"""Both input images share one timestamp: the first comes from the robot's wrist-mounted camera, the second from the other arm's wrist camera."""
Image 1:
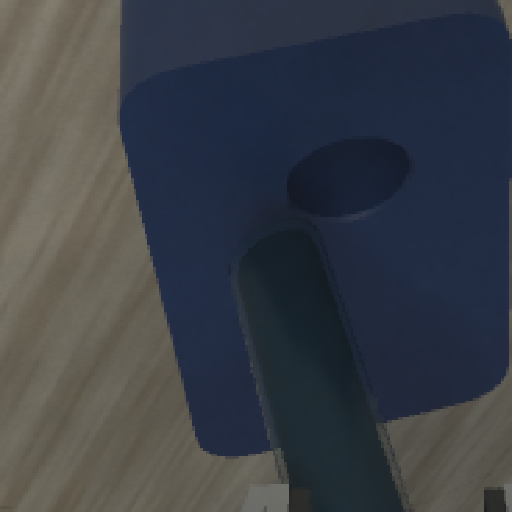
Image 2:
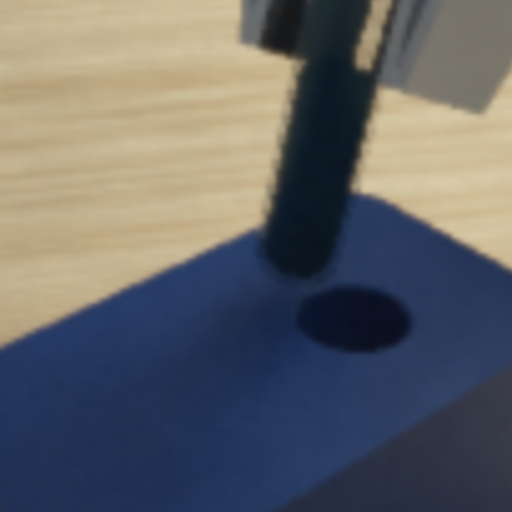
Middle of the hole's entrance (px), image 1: (348, 181)
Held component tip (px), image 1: (272, 246)
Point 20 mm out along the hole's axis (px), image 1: (387, 403)
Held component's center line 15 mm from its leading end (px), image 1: (321, 413)
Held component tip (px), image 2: (294, 260)
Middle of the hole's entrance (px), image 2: (353, 317)
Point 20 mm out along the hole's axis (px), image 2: (372, 163)
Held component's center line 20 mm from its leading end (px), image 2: (328, 120)
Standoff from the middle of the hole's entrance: 0.0040 m
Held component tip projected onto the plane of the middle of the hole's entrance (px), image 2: (292, 289)
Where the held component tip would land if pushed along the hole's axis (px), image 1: (268, 206)

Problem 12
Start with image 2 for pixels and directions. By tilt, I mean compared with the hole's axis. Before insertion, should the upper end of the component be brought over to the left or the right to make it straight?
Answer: left

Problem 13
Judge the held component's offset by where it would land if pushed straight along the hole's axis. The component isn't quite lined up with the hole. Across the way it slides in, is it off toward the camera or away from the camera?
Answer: away

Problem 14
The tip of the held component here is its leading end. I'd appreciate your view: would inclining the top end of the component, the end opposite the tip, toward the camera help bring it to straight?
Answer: No

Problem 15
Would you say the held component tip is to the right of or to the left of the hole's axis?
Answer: Left

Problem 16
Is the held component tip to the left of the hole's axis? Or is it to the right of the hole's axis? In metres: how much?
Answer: 0.0074 m left

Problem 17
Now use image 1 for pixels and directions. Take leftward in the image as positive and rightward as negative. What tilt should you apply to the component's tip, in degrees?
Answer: -11°

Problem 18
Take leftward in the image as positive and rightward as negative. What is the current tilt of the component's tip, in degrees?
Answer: 11°
